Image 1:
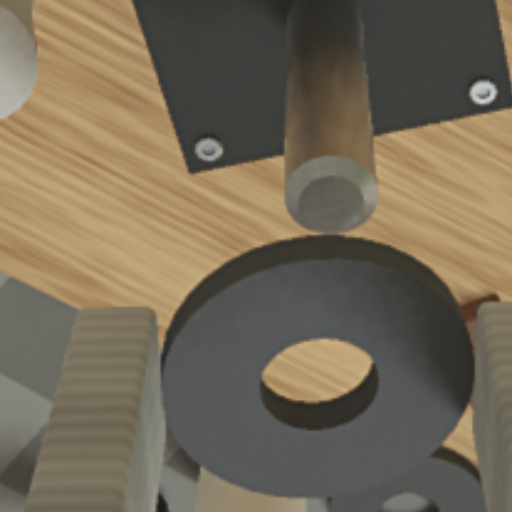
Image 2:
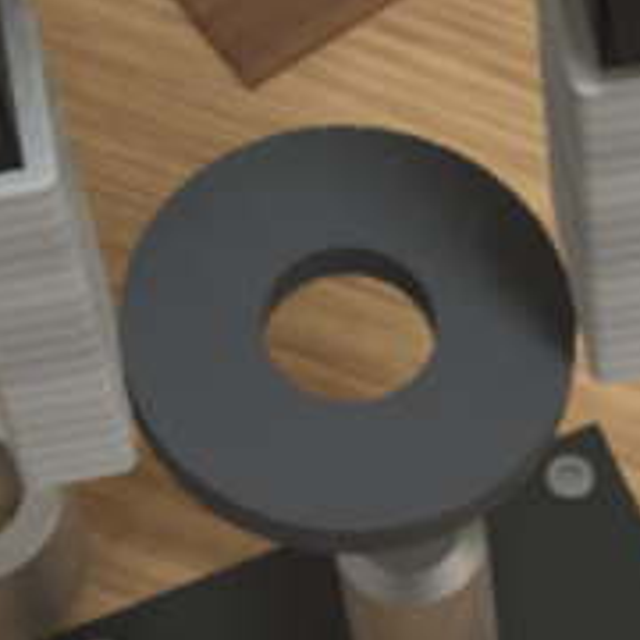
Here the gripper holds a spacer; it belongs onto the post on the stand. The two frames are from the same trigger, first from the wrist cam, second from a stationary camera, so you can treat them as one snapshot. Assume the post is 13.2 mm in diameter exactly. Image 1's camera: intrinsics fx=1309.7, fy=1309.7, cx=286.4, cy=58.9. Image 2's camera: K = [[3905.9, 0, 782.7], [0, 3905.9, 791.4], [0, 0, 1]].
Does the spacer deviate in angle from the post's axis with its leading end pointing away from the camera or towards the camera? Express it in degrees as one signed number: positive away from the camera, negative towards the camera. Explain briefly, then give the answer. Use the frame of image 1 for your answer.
If it were straight, the spacer would be seen about 40° from end-on
It's seen about 42° from end-on
Its back end leans 42 - 40 = 2° away from the camera, so its leading end points towards the camera
Answer: -2
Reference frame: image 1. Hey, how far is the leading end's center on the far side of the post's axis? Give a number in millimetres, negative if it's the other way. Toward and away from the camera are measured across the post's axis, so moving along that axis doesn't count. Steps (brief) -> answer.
Image 1: leading end at (315, 357), post at (331, 204)
Image 2: leading end at (348, 351), post at (408, 527)
Let g be the gap along the axis, d the offset away from image 1's camera, and s the offset to the right in image 1
s ≈ -2.5 mm
In image 1 it looks 17.7 mm out along the axis: 0.56 g + 0.83 d + 0.01 s = 17.7
In image 2 it looks 14.5 mm out along the axis: 0.44 g - 0.9 d + 0.04 s = 14.5
Solving: g = 32.3 mm, d = -0.4 mm
Answer: -0.4
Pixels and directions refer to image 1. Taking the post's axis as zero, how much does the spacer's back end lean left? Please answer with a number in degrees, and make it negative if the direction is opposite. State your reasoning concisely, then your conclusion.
Leading end at (315, 357)
10 mm back along its center line: (324, 419)
If it were straight, that would be at (316, 418)
The difference has a component of 8.0 px right
At about 9.12 px/mm, that's 8.0 / 9.12 = 0.9 mm
Its back end leans asin(0.9 / 10) = 5° that way, so its leading end points left
Answer: -5
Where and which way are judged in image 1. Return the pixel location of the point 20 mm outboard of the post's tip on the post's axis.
(334, 293)
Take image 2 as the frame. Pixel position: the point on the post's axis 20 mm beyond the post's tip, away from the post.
(392, 421)
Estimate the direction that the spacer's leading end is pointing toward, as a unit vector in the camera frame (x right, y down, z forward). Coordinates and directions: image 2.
[-0.11, 0.36, 0.92]
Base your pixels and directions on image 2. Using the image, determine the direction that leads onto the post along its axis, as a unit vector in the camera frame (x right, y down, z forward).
[-0.02, 0.37, 0.93]
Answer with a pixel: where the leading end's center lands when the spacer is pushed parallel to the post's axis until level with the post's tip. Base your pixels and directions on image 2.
(378, 529)
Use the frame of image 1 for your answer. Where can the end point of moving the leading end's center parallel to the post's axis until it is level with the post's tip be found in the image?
(312, 202)
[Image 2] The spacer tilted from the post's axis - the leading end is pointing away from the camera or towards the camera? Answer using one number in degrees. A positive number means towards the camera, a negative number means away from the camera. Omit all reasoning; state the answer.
-1
